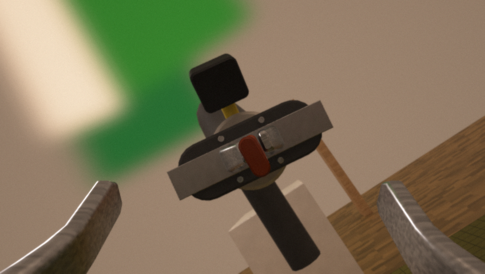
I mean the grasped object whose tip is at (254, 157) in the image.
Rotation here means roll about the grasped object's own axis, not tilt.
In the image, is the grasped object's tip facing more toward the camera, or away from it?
toward
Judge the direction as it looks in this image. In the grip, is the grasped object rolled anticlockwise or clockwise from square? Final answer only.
anticlockwise
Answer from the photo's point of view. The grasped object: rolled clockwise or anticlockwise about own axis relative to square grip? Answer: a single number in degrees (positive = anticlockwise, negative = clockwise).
5
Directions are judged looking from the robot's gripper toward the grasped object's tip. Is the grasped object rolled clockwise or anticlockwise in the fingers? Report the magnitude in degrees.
clockwise, 5°
